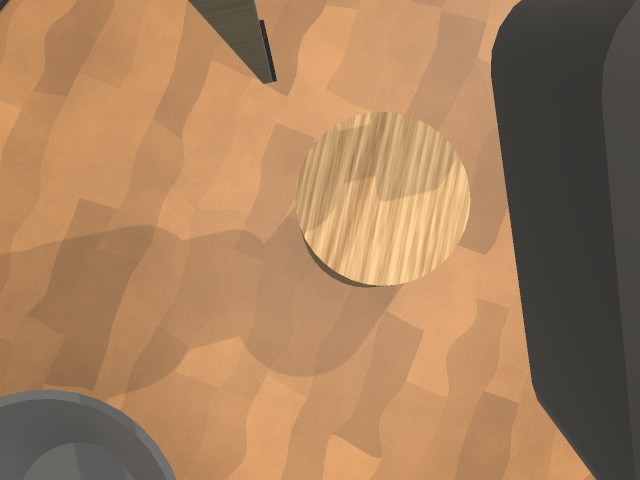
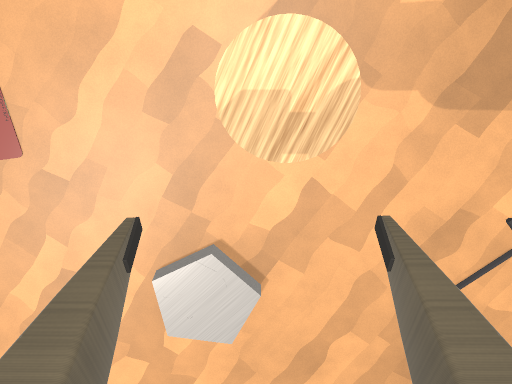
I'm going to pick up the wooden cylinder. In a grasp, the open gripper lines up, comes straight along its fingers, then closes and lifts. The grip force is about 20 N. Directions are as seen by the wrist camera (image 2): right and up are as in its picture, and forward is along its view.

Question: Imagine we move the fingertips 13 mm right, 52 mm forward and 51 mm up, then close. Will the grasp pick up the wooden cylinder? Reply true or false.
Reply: true
